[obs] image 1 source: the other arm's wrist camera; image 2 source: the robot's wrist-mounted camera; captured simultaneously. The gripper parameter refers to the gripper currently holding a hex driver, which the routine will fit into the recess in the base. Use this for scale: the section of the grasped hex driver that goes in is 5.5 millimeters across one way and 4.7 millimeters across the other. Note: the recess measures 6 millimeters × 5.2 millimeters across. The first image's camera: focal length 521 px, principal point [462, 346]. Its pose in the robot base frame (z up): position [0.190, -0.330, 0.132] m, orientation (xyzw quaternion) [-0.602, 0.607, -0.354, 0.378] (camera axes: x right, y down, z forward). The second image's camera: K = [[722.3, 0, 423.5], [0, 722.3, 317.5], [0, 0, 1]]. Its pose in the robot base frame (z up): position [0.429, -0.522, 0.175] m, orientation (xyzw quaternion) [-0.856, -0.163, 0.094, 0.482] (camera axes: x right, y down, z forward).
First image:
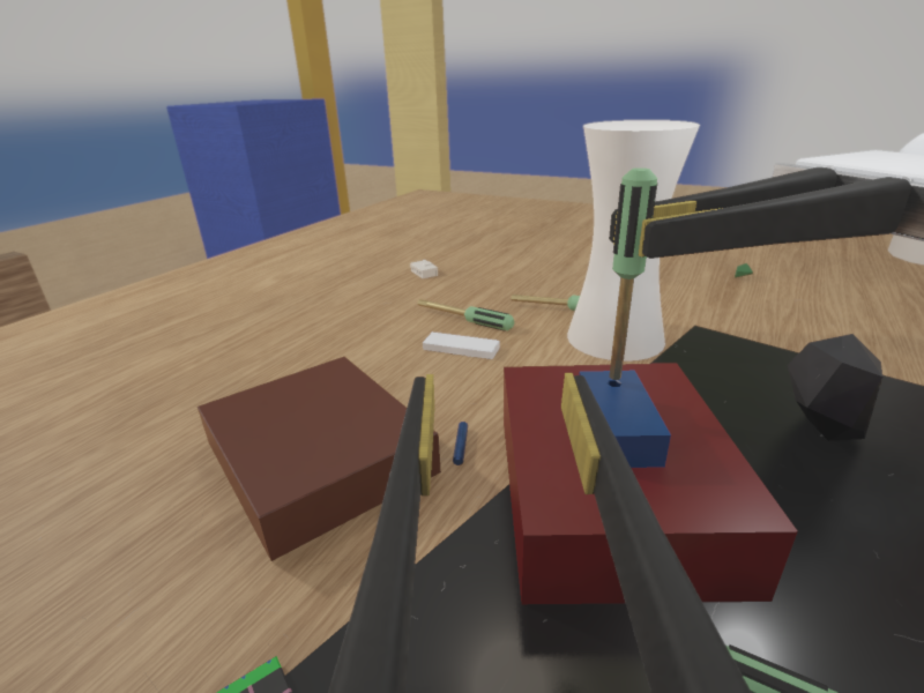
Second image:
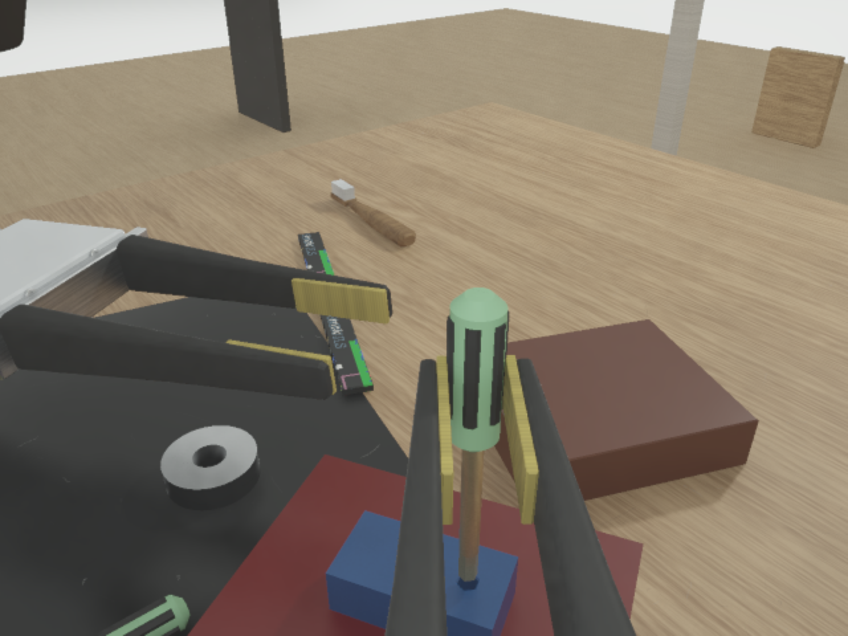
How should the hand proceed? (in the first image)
It's lined up and straight, so slide it straight in.
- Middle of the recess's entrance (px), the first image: [614, 383]
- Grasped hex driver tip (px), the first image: [615, 377]
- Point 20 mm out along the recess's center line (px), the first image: [619, 343]
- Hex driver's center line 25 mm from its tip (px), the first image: [621, 327]
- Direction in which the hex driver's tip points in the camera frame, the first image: [0.03, 0.89, 0.46]
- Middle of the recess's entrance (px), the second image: [467, 581]
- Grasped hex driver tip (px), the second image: [467, 574]
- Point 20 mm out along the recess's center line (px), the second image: [469, 530]
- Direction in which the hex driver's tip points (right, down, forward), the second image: [0.00, 0.85, 0.52]
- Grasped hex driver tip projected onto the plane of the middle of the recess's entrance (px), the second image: [467, 581]
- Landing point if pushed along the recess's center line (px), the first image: [614, 383]
